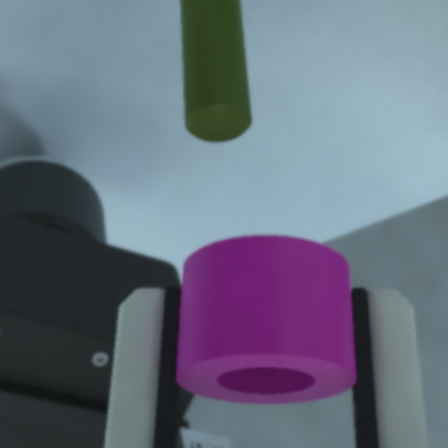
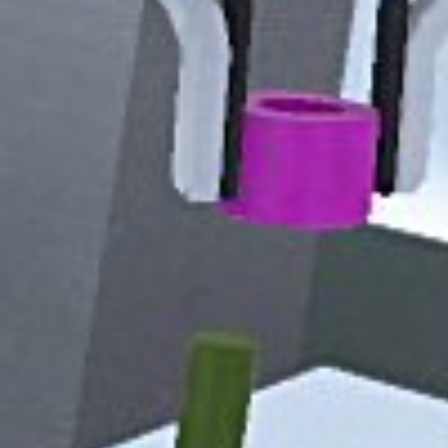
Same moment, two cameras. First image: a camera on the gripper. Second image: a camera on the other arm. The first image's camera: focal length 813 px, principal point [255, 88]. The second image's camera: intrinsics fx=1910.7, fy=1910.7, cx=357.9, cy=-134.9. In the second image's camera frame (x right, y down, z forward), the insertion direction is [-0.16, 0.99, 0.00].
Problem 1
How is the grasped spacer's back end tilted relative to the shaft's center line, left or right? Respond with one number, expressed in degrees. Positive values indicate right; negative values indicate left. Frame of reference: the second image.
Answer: -5
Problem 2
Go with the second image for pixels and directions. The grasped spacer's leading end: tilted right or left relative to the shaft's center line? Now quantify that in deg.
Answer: Right, 5°
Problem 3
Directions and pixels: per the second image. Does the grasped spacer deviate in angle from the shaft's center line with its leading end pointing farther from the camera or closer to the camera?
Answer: Farther
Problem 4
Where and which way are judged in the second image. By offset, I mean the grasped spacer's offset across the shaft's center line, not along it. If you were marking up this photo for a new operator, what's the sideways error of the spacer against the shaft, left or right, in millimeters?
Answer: Right, 5.7 mm
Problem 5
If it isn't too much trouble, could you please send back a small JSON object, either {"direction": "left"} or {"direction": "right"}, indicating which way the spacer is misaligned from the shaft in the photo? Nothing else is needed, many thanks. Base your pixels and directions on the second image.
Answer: {"direction": "right"}
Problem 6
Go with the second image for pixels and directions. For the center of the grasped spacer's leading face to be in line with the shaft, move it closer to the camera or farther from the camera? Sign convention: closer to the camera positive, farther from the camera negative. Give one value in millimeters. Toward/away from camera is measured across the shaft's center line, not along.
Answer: -1.4
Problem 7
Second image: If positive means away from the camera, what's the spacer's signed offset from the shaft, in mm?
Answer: -1.4 mm
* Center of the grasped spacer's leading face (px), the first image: [266, 268]
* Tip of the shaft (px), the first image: [218, 127]
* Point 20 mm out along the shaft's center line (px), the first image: [228, 278]
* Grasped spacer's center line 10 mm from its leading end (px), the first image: [266, 354]
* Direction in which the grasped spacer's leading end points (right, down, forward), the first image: [0.01, -0.82, 0.57]
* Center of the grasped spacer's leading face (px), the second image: [293, 209]
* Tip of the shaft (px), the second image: [226, 339]
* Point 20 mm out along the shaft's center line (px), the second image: [251, 182]
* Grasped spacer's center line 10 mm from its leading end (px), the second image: [299, 130]
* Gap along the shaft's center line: 17.7 mm
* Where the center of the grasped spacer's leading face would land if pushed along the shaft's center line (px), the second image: [270, 349]
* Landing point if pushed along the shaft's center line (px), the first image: [254, 140]
